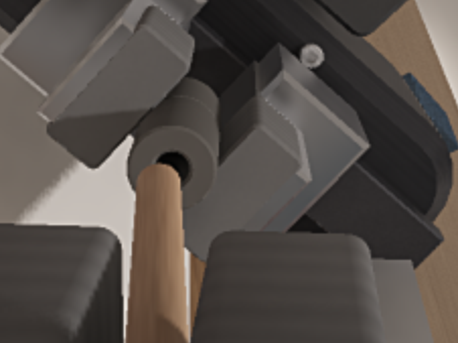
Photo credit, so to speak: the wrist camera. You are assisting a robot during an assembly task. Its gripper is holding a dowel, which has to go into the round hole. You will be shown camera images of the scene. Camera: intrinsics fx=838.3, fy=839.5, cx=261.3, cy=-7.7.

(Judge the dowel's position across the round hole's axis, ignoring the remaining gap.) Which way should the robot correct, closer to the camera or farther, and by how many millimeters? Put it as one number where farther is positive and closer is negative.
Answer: +8.6 mm

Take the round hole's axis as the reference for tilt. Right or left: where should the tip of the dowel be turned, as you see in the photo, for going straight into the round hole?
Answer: right

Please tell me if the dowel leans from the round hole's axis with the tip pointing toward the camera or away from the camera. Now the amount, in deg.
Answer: away, 1.4°
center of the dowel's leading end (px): (158, 184)
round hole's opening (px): (171, 169)
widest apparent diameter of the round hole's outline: 35 px
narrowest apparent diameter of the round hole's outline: 33 px
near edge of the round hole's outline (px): (175, 153)
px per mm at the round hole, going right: 7.3
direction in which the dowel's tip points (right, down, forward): [-0.12, -0.18, 0.98]
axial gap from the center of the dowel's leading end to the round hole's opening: 24.6 mm
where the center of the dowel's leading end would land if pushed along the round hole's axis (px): (176, 109)
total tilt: 5.3°
